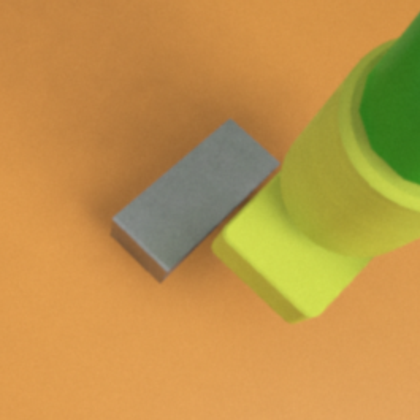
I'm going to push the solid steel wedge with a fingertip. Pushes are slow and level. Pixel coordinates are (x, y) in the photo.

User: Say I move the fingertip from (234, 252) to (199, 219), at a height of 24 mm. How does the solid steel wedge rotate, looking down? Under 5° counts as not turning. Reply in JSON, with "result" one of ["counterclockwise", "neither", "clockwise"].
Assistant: {"result": "neither"}
